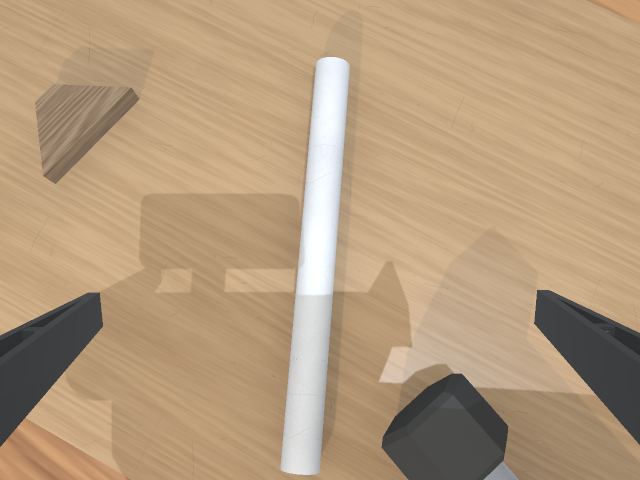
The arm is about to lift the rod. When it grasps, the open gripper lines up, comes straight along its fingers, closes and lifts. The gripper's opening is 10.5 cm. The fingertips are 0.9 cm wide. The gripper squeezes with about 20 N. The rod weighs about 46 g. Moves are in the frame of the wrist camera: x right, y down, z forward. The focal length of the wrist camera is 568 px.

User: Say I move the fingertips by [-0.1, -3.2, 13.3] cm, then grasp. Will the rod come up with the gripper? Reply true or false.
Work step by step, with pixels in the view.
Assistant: Open fingertips: [206, 208] and [426, 206]
Their height above the table: 2.2 cm
Way in: clear.
Between the pads: nothing. They close 0.2 cm short of it.
Answer: false

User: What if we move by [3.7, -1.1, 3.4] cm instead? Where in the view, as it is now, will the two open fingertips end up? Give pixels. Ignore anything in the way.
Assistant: [267, 258] and [614, 256]

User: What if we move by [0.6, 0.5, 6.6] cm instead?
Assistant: [190, 300] and [482, 298]

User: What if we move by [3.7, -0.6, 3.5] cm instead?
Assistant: [268, 277] and [614, 275]

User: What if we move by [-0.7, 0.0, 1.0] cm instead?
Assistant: [89, 304] and [494, 302]
